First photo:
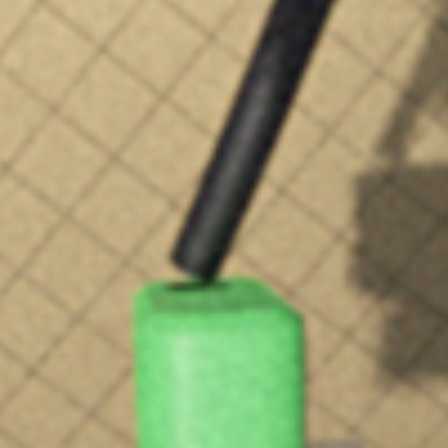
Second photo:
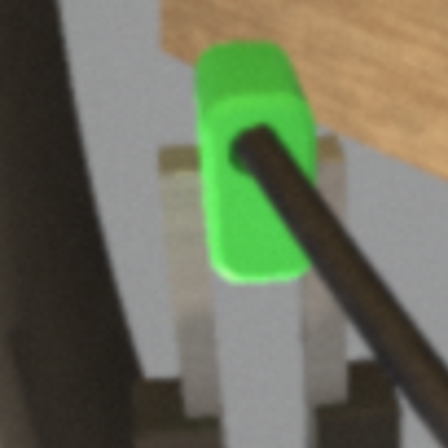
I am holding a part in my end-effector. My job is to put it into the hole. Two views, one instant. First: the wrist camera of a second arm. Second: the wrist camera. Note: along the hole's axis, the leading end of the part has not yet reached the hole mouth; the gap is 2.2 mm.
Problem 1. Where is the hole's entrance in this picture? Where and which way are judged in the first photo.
(197, 285)
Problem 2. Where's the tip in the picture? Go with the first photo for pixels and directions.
(194, 265)
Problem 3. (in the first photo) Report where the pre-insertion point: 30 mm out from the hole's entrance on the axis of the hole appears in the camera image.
(187, 42)
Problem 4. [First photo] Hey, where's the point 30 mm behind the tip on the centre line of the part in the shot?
(284, 49)
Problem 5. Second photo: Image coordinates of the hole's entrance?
(254, 152)
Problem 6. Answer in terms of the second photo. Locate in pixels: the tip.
(255, 141)
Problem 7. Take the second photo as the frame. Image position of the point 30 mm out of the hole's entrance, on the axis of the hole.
(276, 238)
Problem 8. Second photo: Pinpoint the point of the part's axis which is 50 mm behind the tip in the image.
(435, 394)
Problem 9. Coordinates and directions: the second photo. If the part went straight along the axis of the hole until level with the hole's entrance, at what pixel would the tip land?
(253, 135)
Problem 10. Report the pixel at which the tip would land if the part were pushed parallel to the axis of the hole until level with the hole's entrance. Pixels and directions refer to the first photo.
(195, 283)
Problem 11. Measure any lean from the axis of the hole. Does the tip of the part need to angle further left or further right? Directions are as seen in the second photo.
Further right
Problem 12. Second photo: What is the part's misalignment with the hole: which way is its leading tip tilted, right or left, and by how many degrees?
Left, 16 degrees
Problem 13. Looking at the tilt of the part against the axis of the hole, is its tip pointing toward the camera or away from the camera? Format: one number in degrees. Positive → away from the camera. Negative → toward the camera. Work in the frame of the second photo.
-28
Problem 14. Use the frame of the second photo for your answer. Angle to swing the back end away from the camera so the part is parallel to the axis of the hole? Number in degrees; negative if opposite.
-28
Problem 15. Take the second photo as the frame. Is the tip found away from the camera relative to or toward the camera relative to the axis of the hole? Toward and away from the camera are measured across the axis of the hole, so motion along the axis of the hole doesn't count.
Toward
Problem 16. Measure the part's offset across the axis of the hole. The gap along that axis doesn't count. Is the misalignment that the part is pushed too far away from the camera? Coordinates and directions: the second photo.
No
